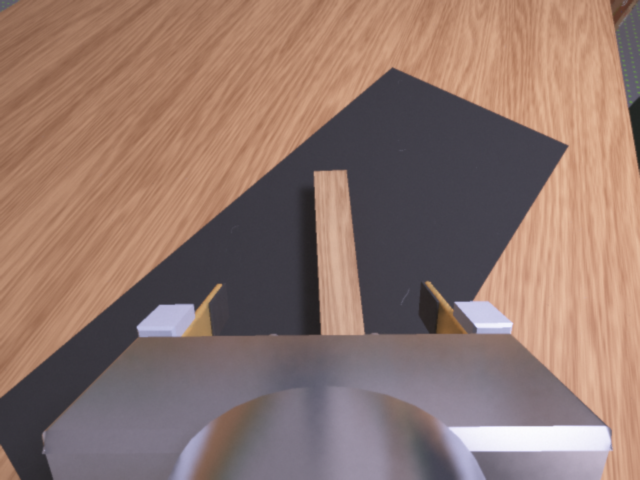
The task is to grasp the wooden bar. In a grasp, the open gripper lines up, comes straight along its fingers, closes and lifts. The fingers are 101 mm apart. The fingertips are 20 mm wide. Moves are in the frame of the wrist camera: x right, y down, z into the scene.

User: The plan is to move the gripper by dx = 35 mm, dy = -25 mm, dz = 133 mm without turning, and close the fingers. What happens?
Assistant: It's held firmly, and lifts cleanly.
